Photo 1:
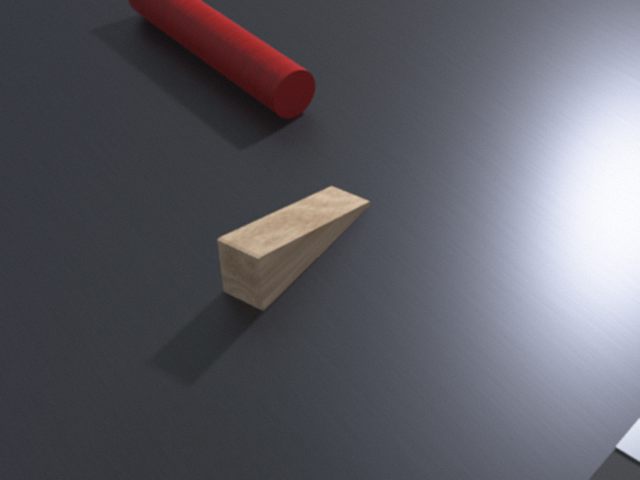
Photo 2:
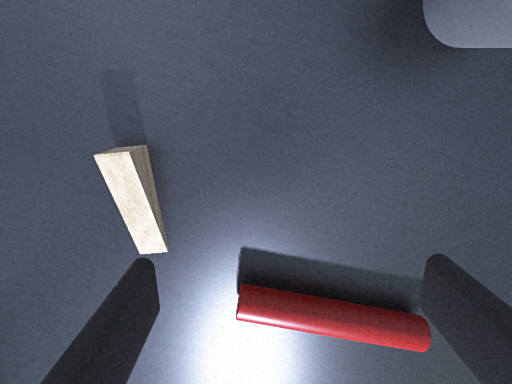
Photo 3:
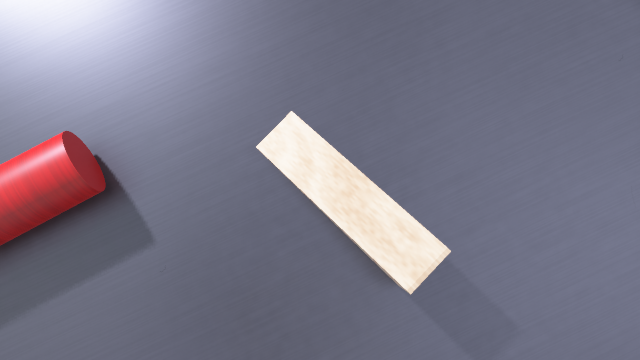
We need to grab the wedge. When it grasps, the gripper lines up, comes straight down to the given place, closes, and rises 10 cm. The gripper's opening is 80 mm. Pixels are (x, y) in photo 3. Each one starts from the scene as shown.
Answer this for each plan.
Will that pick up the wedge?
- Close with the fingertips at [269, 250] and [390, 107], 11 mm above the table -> Yes
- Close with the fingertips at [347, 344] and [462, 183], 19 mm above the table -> Yes
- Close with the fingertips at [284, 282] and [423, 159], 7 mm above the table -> Yes
